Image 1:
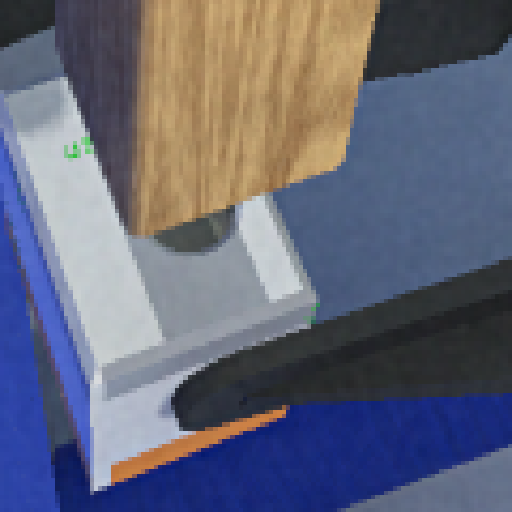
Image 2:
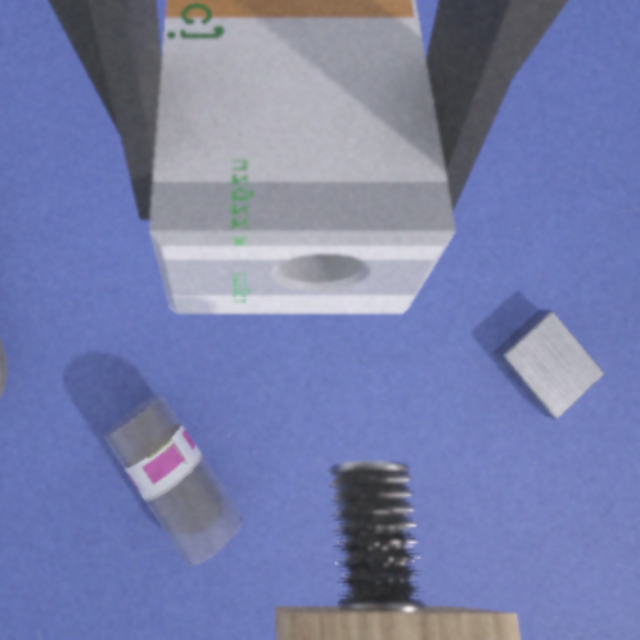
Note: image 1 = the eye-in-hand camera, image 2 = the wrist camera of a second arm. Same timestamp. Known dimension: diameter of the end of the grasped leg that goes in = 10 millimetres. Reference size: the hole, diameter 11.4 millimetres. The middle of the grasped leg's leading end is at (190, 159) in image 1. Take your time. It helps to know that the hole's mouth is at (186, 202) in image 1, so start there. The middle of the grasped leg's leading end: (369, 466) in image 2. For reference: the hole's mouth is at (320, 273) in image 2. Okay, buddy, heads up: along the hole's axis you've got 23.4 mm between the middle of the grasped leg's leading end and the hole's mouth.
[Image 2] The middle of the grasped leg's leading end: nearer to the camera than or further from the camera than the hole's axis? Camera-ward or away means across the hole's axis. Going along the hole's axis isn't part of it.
Further

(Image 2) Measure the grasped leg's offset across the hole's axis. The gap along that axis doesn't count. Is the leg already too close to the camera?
No
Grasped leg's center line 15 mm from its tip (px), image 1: (196, 94)
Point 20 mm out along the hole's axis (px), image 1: (193, 128)
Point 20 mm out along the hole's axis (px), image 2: (330, 432)
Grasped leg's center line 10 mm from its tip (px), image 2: (377, 563)
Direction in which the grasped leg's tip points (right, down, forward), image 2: [0.00, -0.86, 0.52]
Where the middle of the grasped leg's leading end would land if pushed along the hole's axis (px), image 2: (352, 279)
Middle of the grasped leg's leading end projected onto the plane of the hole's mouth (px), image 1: (182, 244)
